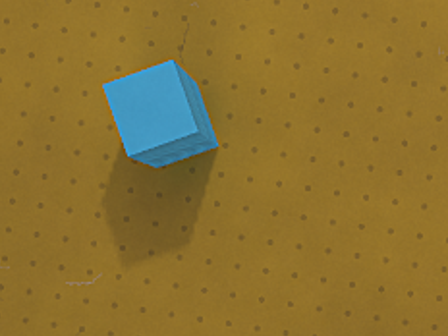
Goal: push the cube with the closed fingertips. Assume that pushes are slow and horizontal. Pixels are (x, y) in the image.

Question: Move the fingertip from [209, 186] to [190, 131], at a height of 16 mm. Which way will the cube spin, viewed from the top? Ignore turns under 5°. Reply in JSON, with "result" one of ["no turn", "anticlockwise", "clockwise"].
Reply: {"result": "anticlockwise"}

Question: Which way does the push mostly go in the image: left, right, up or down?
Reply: up
